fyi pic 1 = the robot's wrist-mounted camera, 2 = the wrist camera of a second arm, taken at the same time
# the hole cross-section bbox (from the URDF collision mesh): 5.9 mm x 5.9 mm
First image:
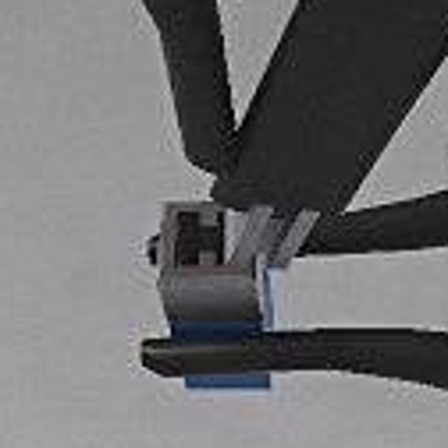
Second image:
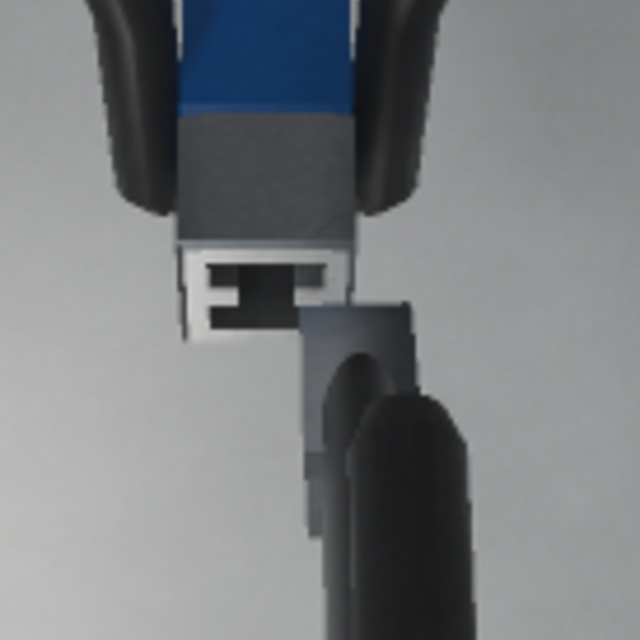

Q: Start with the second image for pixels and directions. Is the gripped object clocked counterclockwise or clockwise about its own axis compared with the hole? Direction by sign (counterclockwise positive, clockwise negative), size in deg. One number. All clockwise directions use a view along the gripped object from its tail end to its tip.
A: 3
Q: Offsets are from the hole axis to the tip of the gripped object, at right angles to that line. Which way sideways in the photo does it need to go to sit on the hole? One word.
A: left
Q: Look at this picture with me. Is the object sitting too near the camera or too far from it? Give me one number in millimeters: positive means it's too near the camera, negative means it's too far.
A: +4.7 mm
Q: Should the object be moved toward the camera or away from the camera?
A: away from the camera
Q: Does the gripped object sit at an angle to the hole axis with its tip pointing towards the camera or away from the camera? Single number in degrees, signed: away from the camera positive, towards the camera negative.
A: 18
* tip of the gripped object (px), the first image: (254, 243)
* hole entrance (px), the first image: (207, 238)
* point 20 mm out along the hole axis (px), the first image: (183, 118)
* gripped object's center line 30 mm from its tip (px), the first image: (362, 48)
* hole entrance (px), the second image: (266, 297)
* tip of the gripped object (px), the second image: (356, 344)
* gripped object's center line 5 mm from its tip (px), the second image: (360, 409)
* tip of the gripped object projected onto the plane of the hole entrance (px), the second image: (354, 241)
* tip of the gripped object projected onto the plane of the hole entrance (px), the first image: (259, 277)
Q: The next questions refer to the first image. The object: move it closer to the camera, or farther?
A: Farther
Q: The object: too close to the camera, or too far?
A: Too close
